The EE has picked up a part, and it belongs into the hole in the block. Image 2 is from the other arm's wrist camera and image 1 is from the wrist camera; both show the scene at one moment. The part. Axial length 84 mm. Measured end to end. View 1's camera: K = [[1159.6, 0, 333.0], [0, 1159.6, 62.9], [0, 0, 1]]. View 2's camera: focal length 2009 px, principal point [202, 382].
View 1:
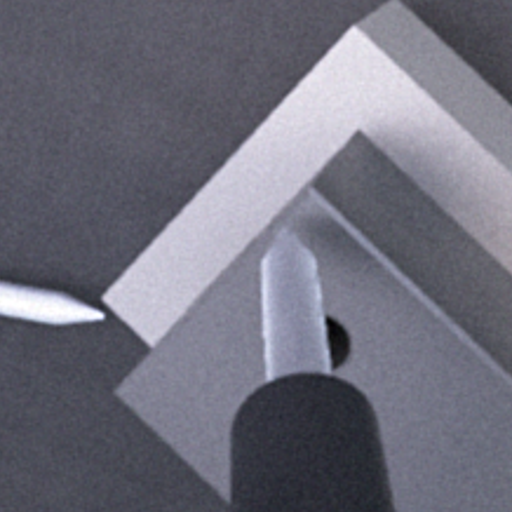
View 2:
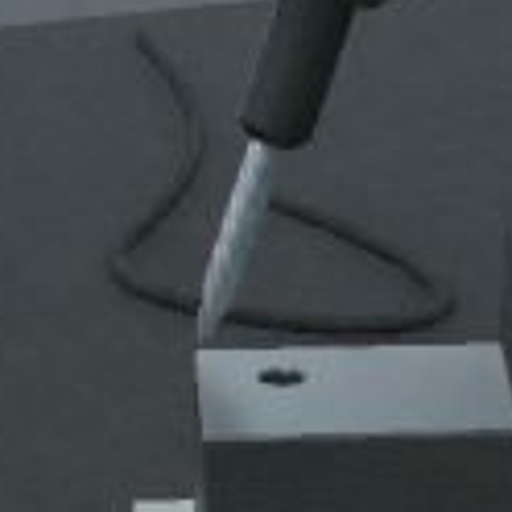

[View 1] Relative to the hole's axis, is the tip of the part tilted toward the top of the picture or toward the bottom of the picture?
Up
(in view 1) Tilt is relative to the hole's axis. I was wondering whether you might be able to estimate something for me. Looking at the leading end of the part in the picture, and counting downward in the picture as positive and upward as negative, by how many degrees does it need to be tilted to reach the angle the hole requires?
+10°
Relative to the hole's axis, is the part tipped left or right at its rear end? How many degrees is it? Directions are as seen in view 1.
16° right
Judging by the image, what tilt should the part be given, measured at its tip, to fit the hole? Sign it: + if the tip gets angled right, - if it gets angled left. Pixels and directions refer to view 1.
16°
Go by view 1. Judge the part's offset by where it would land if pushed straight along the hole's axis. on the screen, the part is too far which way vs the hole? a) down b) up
b
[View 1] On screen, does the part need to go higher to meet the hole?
No
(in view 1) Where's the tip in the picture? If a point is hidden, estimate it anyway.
[285, 230]
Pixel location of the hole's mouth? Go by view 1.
[320, 345]
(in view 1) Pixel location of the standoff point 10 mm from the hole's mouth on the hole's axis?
[297, 388]
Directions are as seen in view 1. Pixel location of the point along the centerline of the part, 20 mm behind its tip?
[296, 346]
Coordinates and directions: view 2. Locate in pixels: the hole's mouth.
[281, 376]
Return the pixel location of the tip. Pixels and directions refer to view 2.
[202, 342]
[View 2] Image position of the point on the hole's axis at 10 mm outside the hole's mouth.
[282, 307]
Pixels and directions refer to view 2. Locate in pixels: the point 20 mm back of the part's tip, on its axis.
[247, 207]
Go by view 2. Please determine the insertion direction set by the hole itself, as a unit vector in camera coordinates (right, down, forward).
[0.01, 0.93, 0.37]
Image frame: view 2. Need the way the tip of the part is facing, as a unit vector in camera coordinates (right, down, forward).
[-0.31, 0.91, 0.29]
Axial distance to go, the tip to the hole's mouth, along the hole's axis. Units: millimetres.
3 mm
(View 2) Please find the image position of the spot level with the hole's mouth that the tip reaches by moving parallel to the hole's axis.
[202, 359]
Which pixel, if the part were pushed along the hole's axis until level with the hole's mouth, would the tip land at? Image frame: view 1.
[291, 222]
